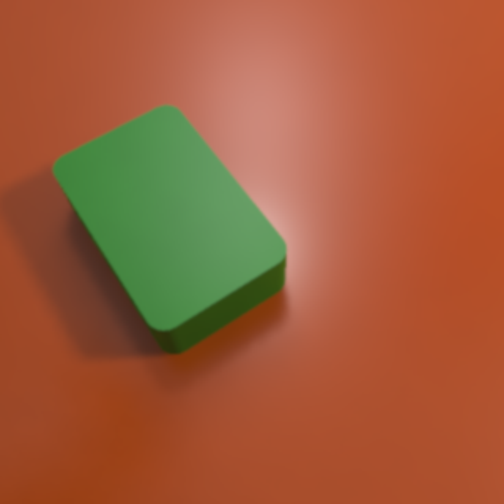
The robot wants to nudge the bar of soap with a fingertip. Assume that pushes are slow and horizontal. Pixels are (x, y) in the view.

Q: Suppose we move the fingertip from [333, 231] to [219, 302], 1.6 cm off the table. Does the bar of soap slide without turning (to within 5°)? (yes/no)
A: no
